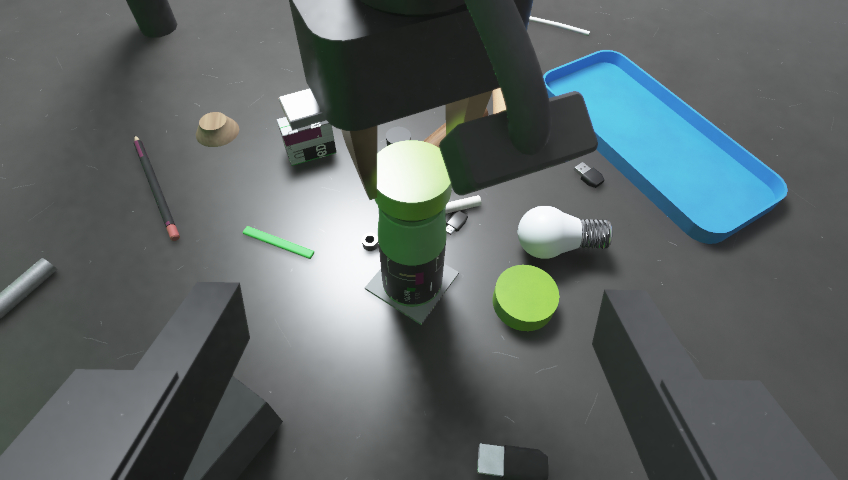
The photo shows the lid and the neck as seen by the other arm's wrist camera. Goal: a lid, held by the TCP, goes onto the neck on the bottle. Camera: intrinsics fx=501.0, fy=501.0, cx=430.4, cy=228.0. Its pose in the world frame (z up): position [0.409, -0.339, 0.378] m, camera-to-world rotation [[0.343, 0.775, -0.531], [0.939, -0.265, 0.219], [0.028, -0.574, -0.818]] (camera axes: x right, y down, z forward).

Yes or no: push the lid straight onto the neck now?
Yes. It's lined up and straight, so slide it straight on.
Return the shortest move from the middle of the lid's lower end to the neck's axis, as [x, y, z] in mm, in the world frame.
[0.1, 0.0, 0.0]
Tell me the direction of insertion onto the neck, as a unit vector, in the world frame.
[0.00, 0.00, -1.00]
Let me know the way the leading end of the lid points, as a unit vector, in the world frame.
[0.00, 0.00, -1.00]
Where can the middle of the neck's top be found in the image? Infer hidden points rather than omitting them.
(412, 199)
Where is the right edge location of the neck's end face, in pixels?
(444, 199)
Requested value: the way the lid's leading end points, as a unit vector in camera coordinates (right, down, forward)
[-0.03, 0.58, 0.82]
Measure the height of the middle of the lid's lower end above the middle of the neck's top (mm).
11 mm
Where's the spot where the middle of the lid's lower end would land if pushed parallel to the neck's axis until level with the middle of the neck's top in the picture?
(412, 199)
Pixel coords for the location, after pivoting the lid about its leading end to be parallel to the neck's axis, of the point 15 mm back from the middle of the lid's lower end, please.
(411, 173)
